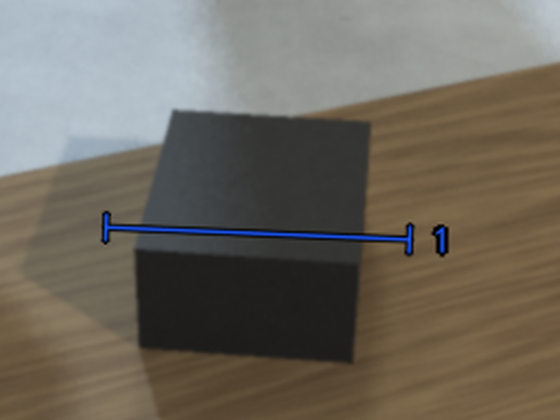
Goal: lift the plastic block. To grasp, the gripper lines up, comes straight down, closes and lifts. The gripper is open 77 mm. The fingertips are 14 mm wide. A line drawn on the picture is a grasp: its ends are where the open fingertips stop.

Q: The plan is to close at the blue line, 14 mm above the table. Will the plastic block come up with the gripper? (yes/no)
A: yes
